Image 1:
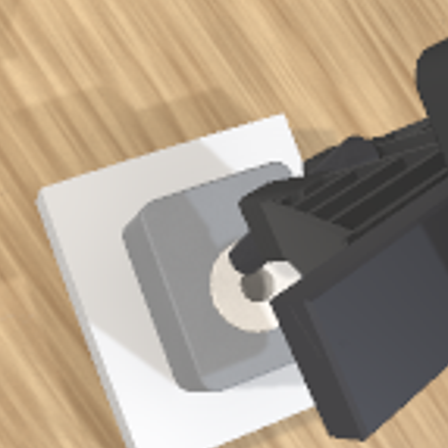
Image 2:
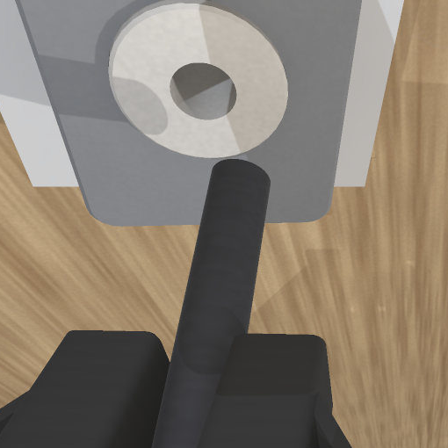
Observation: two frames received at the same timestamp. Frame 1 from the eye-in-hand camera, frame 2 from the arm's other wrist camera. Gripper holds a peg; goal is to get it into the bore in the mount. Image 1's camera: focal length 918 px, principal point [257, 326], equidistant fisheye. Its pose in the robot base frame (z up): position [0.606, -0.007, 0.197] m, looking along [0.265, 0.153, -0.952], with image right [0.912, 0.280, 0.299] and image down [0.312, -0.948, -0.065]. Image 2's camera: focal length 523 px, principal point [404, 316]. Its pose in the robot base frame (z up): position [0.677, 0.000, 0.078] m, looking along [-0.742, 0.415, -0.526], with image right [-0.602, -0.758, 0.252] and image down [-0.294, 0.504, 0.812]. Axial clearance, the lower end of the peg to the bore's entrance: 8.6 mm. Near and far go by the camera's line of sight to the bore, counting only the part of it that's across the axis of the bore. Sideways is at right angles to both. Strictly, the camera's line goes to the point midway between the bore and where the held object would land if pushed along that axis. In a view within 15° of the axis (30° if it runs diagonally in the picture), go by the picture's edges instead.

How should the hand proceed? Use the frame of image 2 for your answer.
Tilt the peg's tail end 13° right and 10° to the near side, pivoting on its tip. Move the peg 3.2 mm left and 5.8 mm to the near side. Then slide it straight in.
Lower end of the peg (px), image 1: [245, 258]
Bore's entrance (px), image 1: [257, 284]
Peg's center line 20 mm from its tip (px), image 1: [291, 217]
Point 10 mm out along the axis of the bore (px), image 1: [272, 279]
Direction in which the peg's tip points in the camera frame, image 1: [-0.42, 0.31, 0.85]
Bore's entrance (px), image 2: [203, 92]
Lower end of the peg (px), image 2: [241, 178]
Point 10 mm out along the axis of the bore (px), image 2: [208, 146]
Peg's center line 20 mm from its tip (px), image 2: [213, 330]
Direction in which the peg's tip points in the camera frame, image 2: [0.01, -0.90, 0.43]
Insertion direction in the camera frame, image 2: [-0.25, -0.81, 0.53]
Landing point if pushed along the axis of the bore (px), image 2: [235, 133]
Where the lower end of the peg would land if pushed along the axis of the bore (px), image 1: [233, 264]
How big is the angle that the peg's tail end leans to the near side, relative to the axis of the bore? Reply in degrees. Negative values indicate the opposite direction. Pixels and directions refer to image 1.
-14
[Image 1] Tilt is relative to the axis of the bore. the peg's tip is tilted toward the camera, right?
yes
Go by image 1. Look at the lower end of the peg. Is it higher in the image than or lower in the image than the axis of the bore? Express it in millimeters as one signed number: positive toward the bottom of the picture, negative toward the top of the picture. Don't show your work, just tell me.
-5.8
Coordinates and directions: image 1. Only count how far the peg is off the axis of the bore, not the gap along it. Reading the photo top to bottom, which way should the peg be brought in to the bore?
Toward the bottom
